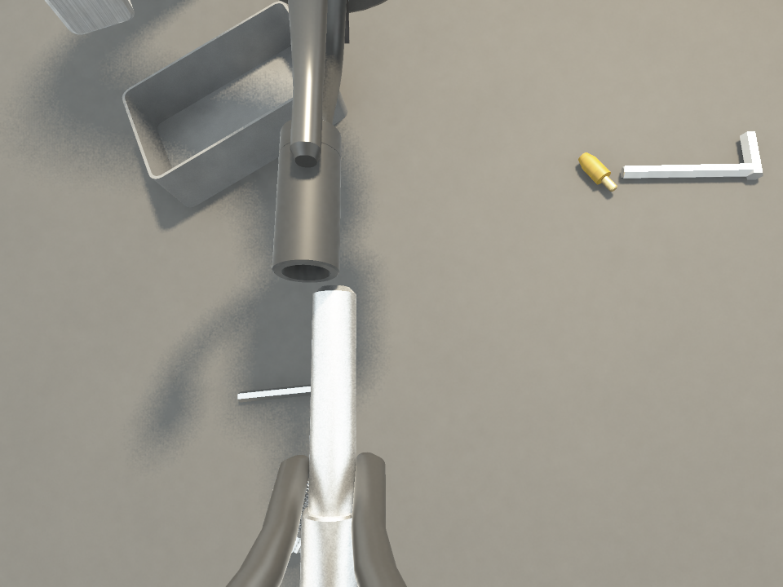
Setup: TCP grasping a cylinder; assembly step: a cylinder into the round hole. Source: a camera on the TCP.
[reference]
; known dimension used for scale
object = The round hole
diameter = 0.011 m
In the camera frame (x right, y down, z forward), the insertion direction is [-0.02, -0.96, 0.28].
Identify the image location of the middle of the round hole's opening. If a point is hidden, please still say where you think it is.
[306, 273]
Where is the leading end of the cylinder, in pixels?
[334, 288]
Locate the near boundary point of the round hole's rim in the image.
[305, 264]
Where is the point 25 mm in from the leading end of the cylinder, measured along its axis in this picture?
[333, 392]
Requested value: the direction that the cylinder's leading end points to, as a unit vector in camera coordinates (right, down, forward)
[-0.01, -0.98, 0.18]
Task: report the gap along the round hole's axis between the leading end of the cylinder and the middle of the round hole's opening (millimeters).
1.3
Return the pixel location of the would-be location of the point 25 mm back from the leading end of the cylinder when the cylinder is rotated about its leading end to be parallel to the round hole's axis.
[333, 392]
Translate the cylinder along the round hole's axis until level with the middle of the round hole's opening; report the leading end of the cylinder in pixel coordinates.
[334, 283]
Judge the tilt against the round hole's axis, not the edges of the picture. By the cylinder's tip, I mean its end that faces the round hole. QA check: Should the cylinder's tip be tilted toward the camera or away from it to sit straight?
The tip should be tilted 6° away from the camera.
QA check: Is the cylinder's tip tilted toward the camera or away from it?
The tip is tilted 6° toward the camera.
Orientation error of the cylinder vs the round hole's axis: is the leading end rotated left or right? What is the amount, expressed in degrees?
0°
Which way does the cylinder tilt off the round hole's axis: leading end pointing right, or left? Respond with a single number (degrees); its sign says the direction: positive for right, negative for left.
0
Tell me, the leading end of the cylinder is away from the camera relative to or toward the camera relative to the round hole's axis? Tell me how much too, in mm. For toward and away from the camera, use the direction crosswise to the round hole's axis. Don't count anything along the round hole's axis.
7.2 mm away
